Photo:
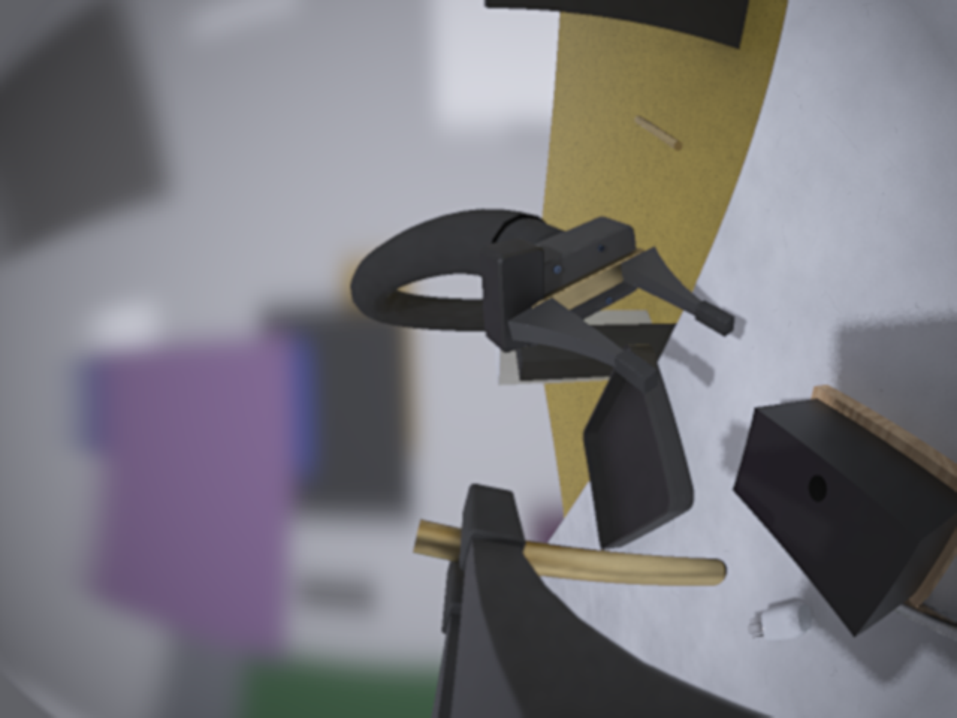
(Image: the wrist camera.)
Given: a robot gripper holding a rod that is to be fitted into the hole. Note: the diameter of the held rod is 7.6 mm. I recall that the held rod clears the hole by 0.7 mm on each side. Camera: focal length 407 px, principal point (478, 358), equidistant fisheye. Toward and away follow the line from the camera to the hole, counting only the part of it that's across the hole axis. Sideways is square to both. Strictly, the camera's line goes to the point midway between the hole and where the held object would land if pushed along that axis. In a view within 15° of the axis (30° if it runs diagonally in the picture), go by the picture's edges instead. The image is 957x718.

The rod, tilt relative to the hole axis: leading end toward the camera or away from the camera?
away
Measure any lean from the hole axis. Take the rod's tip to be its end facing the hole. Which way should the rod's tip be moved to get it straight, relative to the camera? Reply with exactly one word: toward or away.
toward
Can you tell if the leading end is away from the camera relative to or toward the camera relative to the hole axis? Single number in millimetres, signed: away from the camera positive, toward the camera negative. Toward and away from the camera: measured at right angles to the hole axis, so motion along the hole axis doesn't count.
-1.4
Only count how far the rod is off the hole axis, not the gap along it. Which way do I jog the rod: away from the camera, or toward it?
away
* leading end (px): (723, 572)
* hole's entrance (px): (817, 488)
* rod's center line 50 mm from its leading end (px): (546, 559)
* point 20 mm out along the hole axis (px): (775, 501)
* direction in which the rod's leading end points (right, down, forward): [0.97, 0.23, 0.03]
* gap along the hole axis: 43.9 mm
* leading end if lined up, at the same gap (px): (712, 517)
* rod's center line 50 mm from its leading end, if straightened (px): (536, 608)
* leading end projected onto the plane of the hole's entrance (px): (830, 533)
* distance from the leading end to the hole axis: 15.5 mm
